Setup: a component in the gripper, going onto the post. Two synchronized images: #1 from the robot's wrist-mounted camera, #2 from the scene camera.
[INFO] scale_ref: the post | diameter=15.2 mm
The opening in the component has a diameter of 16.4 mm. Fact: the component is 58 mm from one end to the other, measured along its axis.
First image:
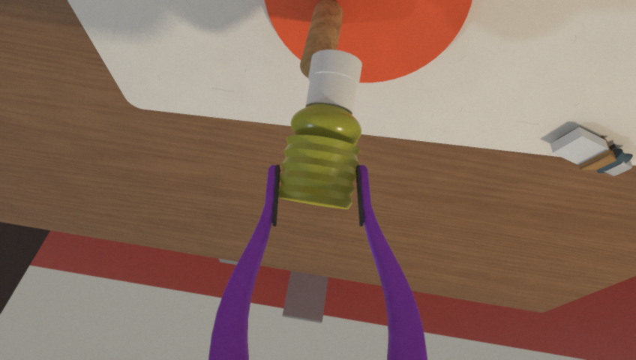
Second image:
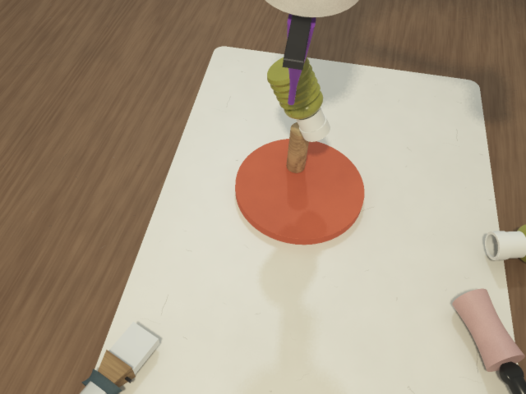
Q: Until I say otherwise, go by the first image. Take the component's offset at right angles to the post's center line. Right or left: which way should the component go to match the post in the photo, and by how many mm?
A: Left, 8 mm

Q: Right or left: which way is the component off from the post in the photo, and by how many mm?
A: Right, 8 mm

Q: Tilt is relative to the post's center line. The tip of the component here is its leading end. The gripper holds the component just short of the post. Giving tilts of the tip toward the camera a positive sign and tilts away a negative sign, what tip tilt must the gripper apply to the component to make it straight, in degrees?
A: -26.9°

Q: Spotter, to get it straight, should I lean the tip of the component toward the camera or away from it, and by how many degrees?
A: Away from the camera, 26.9°

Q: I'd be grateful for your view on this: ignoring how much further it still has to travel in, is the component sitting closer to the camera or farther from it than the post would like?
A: closer

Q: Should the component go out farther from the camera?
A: Yes
